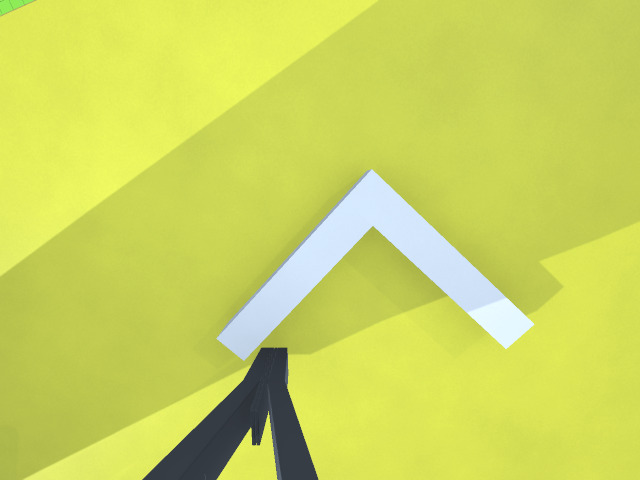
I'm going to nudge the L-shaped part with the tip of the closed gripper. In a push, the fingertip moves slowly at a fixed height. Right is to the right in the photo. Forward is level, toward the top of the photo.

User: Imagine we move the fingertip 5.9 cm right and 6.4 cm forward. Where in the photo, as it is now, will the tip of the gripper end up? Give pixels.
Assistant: [418, 215]

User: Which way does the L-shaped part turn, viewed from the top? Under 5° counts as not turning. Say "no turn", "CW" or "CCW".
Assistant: no turn
